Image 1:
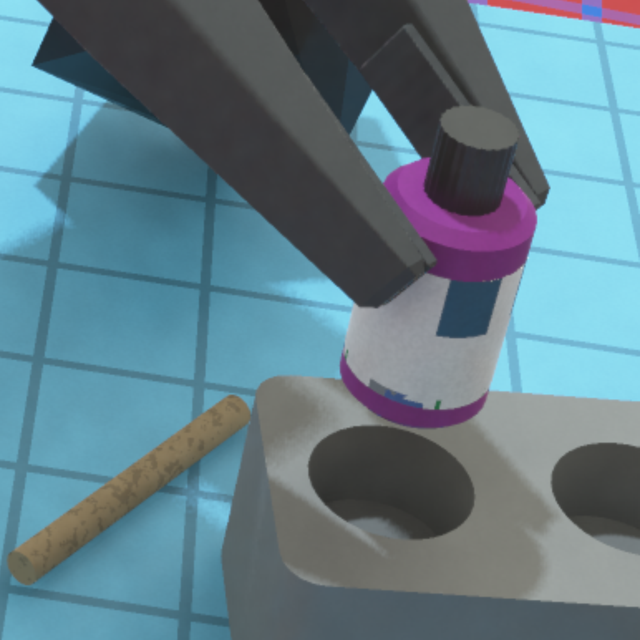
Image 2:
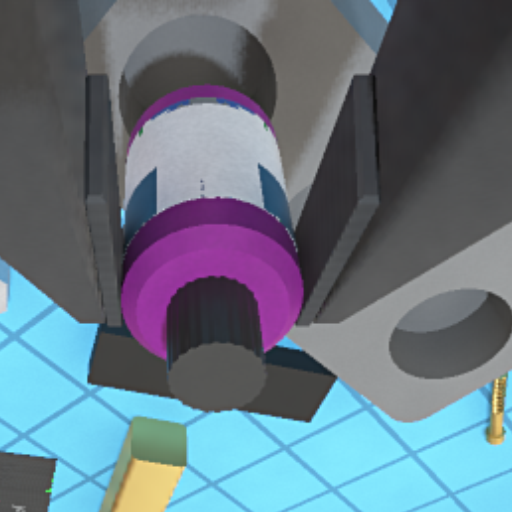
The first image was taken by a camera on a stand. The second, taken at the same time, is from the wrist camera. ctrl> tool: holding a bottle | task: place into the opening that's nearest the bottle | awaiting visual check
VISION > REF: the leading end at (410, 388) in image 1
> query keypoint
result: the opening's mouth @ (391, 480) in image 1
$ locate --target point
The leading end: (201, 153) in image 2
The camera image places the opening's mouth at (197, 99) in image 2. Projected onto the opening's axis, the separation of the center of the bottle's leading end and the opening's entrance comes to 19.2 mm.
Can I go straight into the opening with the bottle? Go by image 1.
Yes. It's lined up and straight, so guide it straight in.
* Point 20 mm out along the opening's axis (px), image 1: (416, 387)
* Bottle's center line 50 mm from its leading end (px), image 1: (479, 128)
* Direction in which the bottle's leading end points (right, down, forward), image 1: [-0.12, 0.82, 0.56]
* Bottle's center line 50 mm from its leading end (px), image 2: (216, 378)
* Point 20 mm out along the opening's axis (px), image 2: (201, 162)
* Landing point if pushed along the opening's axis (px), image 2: (197, 94)
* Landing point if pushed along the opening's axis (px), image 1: (386, 477)
